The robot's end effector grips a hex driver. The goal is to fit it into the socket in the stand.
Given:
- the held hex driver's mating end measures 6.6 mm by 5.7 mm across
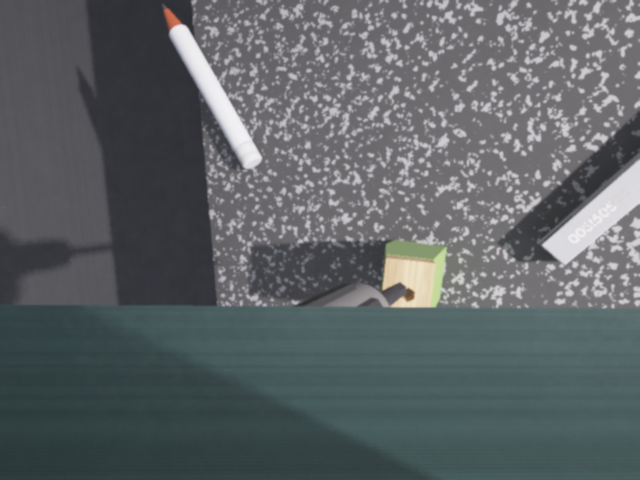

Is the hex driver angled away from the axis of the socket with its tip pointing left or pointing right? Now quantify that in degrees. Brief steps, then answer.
Tip at x=400, y=289
30 mm back along its center line: x=374, y=306
If it were straight, that would be at x=402, y=310
The difference has a component of 28.5 px left
At about 2.88 px/mm, that's 28.5 / 2.88 = 9.9 mm
Its back end leans asin(9.9 / 30) = 19° that way, so its tip points right
Final answer: Right, 19 degrees

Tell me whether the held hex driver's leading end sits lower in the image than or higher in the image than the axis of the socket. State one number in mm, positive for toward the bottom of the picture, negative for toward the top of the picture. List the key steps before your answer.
Tip at x=400, y=289, socket at x=407, y=295
Gap along the axis ≈ 24.0 mm
Pushed straight in, it lands at x=398, y=276
Its miss has a component of 18.2 px toward the top of the picture
Scale that way ≈ 2.03 px/mm
Offset = 18.2 / 2.03 = 9.0 mm
Final answer: -9.0

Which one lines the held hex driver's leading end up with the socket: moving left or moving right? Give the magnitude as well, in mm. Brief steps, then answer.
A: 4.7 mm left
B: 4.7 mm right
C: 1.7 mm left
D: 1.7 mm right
Tip at x=400, y=289, socket at x=407, y=295
Gap along the axis ≈ 24.0 mm
Pushed straight in, it lands at x=398, y=276
Its miss has a component of 10.0 px left
Scale that way ≈ 2.13 px/mm
Offset = 10.0 / 2.13 = 4.7 mm
Final answer: B

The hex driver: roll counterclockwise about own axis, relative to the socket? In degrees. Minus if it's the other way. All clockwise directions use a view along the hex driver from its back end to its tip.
4

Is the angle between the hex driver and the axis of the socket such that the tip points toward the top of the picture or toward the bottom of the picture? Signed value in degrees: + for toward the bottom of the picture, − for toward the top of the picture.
1

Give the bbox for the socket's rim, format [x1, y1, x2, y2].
[400, 287, 414, 302]

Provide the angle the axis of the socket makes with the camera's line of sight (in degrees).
16 degrees

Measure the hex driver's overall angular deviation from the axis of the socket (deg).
19 degrees

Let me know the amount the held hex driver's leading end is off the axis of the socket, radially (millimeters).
10.1 mm
